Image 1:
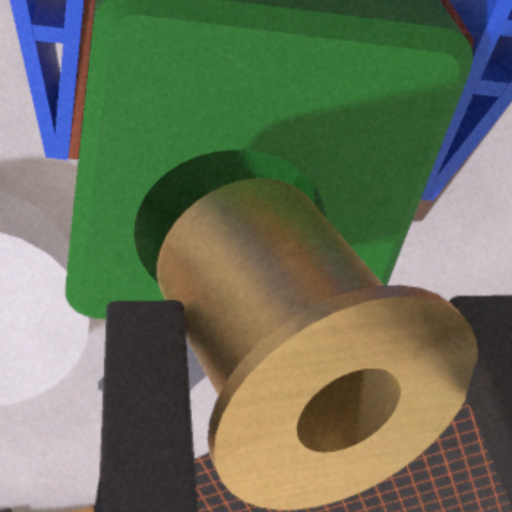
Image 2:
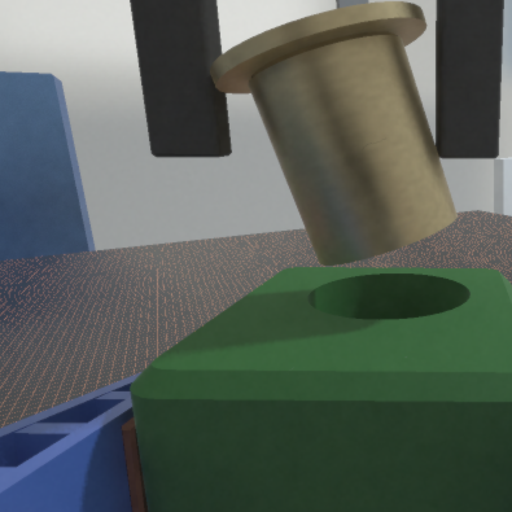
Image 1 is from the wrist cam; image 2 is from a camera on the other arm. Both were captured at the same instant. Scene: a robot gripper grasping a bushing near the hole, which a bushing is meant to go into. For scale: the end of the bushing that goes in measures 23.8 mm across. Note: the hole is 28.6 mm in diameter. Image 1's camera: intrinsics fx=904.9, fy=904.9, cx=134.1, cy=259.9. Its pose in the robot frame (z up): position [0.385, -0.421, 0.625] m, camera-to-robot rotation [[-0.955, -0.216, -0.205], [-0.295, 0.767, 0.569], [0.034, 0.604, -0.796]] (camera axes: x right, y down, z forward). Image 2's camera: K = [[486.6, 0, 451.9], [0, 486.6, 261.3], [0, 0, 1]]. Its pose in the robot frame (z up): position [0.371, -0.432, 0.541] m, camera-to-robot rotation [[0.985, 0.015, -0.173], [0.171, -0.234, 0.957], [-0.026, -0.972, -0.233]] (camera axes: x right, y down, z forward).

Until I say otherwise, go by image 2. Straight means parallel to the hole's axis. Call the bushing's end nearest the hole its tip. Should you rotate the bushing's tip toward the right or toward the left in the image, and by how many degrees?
Toward the left, 18°
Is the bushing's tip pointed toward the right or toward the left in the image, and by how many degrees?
Toward the right, 18°
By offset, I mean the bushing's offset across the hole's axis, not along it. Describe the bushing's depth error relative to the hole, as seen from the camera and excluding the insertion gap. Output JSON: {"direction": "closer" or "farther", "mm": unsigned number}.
{"direction": "closer", "mm": 4}
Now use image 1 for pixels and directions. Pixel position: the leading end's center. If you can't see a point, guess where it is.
(239, 253)
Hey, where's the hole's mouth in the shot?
(229, 233)
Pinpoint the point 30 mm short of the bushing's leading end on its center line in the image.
(346, 407)
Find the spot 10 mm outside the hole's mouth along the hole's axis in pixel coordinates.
(235, 274)
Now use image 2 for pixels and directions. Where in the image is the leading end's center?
(388, 237)
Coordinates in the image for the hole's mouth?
(390, 292)
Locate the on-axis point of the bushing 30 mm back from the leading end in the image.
(322, 50)
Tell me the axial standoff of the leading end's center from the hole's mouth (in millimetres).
11 mm
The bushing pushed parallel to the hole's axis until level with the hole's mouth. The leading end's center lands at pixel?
(390, 300)
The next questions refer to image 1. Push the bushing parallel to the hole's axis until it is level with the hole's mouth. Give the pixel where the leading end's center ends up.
(232, 208)
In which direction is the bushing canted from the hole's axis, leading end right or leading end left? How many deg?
Left, 18°
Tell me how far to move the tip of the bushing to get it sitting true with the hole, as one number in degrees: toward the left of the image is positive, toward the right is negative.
-18°
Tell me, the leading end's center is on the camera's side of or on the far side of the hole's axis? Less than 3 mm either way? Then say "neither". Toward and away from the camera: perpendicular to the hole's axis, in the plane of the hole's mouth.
Camera's side
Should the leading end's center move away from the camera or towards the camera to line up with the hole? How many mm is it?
Away, 4 mm
